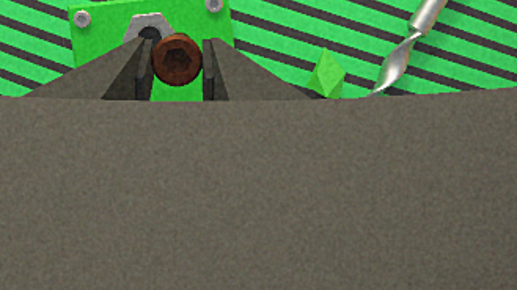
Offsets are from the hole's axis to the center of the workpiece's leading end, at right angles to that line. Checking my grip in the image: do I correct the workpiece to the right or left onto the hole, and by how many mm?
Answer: Left, 11.2 mm
